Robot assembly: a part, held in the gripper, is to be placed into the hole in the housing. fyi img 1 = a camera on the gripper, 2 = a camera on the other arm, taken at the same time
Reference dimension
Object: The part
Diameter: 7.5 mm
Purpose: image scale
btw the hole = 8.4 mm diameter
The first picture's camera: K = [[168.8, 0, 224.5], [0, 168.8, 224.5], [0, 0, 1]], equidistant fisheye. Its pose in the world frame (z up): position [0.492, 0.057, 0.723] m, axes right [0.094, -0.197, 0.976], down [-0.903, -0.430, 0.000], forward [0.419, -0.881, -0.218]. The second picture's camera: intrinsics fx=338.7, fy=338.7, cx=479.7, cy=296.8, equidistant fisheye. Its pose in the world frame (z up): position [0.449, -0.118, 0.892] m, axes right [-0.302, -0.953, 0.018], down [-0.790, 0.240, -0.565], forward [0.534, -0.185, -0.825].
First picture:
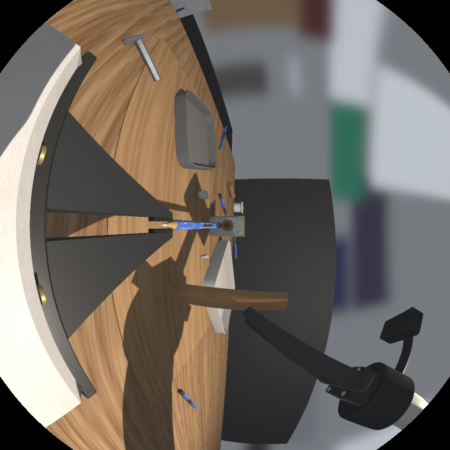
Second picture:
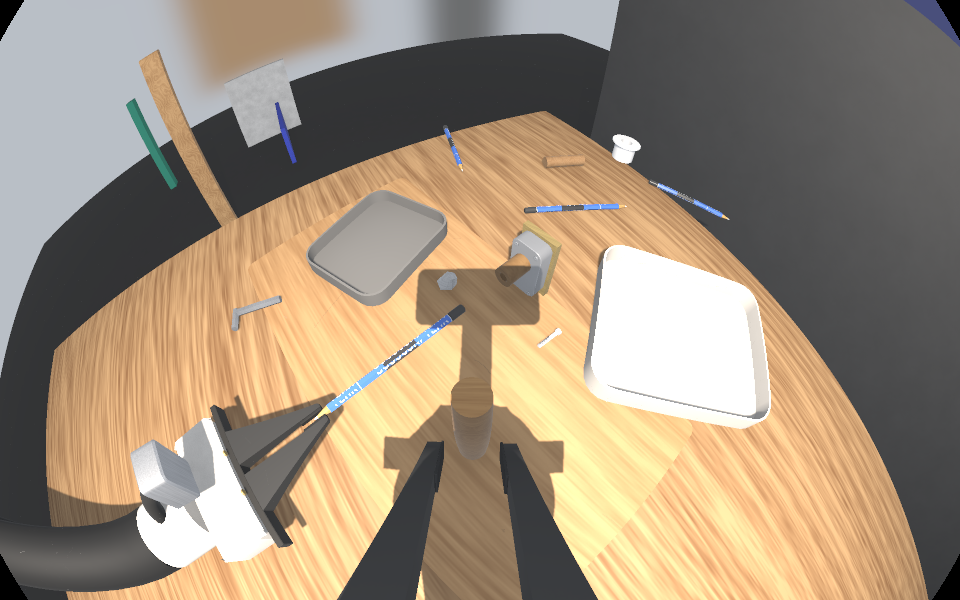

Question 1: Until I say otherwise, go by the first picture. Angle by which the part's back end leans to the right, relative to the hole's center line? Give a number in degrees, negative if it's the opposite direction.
0

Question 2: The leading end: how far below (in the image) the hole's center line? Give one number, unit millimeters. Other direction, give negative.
0

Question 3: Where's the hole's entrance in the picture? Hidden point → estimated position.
(226, 225)

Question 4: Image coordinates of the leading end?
(220, 225)

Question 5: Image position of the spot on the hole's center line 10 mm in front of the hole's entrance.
(225, 225)

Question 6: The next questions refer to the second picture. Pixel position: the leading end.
(463, 307)

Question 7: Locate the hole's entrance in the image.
(502, 277)

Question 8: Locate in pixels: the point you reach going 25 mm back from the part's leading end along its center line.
(439, 325)

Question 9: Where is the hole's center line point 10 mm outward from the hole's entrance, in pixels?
(494, 283)

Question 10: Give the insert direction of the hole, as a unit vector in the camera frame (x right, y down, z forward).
[0.73, -0.56, 0.40]

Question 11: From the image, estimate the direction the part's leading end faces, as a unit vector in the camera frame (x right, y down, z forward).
[0.73, -0.55, 0.39]

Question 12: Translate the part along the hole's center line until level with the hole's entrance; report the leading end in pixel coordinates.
(502, 277)

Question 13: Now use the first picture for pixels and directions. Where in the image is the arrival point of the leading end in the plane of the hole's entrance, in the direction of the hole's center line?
(226, 225)
